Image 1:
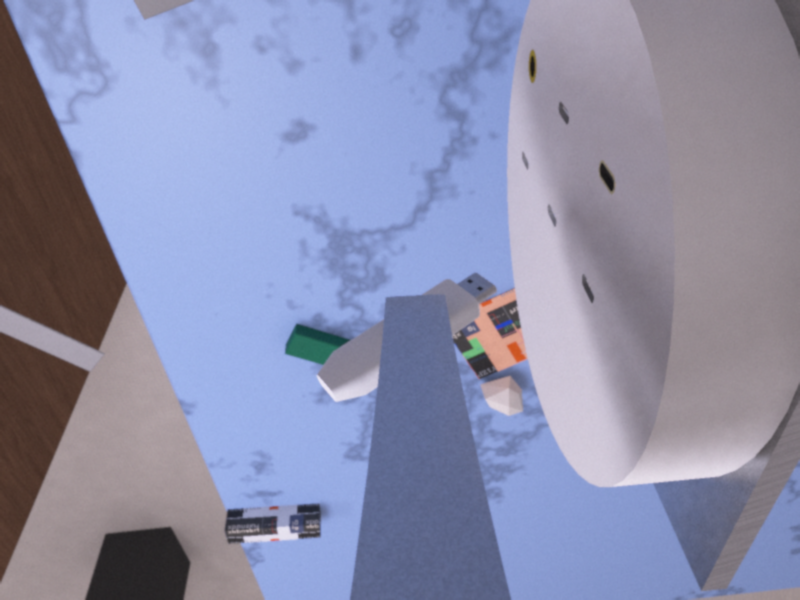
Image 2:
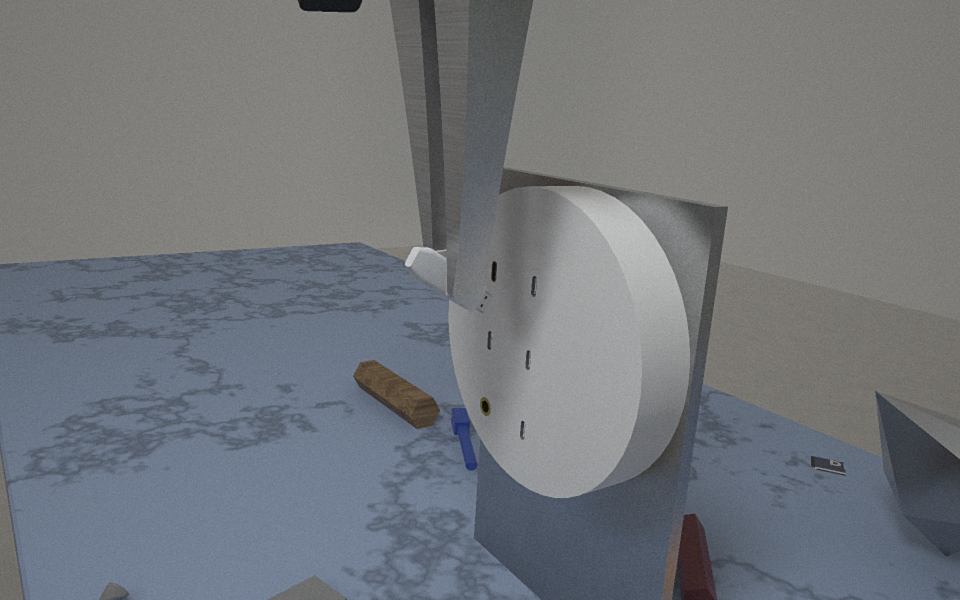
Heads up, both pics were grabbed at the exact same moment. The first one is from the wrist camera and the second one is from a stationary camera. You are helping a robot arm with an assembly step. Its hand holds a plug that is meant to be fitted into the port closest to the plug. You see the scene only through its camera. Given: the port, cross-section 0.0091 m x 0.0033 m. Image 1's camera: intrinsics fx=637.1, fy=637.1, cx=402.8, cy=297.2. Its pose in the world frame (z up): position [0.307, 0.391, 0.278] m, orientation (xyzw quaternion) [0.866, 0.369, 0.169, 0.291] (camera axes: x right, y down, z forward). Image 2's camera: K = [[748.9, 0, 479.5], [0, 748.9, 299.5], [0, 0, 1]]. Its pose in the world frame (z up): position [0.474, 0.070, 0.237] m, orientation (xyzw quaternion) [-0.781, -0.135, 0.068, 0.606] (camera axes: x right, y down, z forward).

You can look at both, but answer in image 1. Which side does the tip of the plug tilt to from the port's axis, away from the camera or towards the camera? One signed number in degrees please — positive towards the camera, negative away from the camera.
-19
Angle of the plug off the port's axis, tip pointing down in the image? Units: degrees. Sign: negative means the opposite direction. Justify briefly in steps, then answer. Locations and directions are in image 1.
Tip at (486, 281)
30 mm back along its center line: (385, 348)
If it were straight, that would be at (361, 292)
The difference has a component of 57.0 px down in the image
At about 4.32 px/mm, that's 57.0 / 4.32 = 13.2 mm
Its tail end leans asin(13.2 / 30) = 26° that way, so its tip points up in the image
Answer: -26
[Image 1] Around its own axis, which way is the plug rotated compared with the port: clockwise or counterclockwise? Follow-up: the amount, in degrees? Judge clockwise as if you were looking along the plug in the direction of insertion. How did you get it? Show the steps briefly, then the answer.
Across its tip, its midline runs from (475, 273) to (497, 289)
Matched to the port, that would run from (475, 274) to (497, 289)
So it's rolled about 1° clockwise
Answer: clockwise, 1°
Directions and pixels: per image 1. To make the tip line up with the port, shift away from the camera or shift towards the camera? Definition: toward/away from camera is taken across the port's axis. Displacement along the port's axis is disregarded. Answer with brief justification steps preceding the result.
Image 1: tip at (486, 281), port at (587, 288)
Image 2: tip at (486, 303), port at (534, 286)
Let g be the gap along the axis, d the offset away from image 1's camera, and s the offset downward in image 1
s ≈ -3.7 mm
In image 1 it looks 23.2 mm out along the axis: 0.95 g + 0.31 d = 23.2
In image 2 it looks 4.9 mm across the axis (down is positive): 0.93 d - 0.38 s = 4.9
Solving: g = 23.2 mm, d = 3.8 mm
Answer: towards
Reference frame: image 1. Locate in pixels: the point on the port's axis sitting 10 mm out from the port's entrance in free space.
(545, 292)
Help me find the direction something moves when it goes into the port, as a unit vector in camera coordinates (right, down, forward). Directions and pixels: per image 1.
[1.00, -0.09, 0.03]
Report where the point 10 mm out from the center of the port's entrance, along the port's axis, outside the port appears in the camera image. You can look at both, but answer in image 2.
(514, 288)
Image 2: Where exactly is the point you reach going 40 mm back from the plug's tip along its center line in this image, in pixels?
(422, 263)
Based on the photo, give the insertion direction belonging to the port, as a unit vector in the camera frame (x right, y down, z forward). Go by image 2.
[0.83, -0.09, 0.55]
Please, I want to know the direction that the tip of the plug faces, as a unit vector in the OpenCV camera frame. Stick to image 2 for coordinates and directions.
[0.59, 0.37, 0.72]
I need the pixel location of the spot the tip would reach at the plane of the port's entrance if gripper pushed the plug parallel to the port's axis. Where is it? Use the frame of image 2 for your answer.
(532, 298)
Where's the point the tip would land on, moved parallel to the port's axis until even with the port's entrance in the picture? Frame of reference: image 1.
(581, 273)
